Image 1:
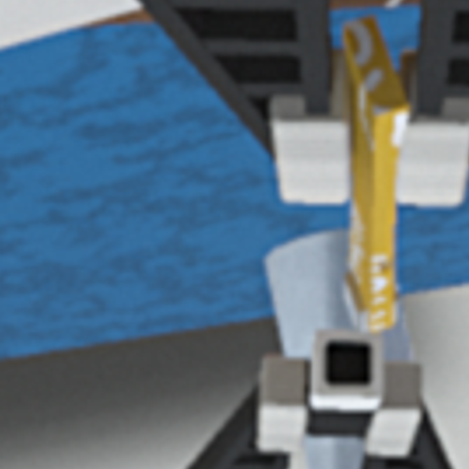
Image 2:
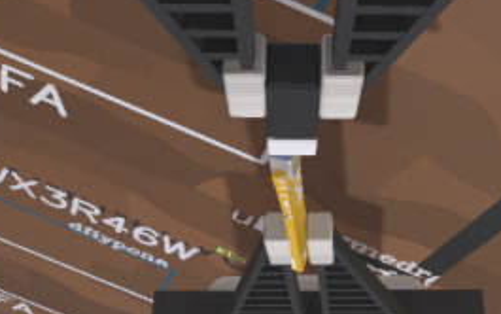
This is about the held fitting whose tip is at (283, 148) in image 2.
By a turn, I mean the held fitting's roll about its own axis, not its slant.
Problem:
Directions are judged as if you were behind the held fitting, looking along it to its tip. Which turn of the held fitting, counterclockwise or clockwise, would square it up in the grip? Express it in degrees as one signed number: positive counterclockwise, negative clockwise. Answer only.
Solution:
-19.0
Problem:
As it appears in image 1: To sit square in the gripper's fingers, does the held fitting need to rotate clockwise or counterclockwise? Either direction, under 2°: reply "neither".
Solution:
clockwise
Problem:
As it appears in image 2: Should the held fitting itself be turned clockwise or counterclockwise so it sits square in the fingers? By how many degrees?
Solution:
counterclockwise, 19.0°
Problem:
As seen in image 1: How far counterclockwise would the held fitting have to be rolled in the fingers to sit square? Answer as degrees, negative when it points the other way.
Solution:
-19.0
